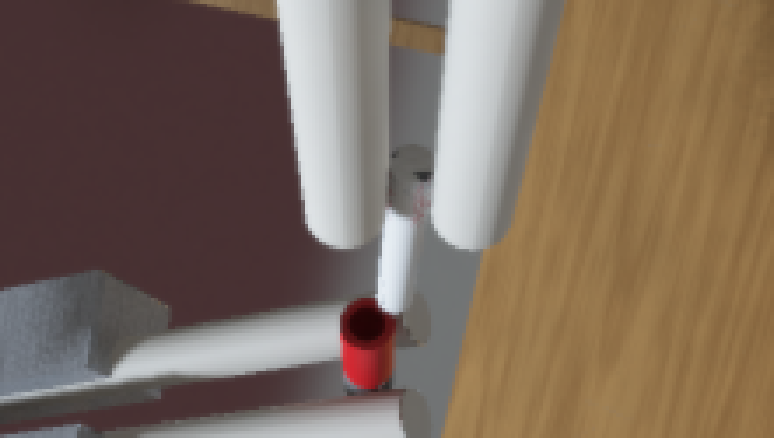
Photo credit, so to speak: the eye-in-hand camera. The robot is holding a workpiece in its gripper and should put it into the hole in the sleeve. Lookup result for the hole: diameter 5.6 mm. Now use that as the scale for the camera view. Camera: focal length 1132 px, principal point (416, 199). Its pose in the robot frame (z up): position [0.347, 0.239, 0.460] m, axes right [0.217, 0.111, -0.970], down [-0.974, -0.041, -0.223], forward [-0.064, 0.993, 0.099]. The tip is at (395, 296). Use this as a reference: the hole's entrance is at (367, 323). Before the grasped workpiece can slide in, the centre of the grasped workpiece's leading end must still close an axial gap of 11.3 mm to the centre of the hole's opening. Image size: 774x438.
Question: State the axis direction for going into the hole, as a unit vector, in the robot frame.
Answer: [-0.50, 0.87, 0.02]
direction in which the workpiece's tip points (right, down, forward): [-0.07, 0.45, 0.89]
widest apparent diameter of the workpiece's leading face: 36 px
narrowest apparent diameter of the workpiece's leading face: 33 px

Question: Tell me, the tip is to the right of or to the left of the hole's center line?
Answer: right

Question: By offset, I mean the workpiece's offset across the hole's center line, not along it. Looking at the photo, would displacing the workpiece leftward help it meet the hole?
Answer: Yes
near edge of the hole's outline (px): (367, 341)

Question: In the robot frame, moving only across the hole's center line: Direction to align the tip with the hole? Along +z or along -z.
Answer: +z
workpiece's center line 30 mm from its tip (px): (408, 201)
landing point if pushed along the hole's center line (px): (394, 324)

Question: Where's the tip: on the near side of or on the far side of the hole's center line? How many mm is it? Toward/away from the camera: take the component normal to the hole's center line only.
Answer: 0 mm
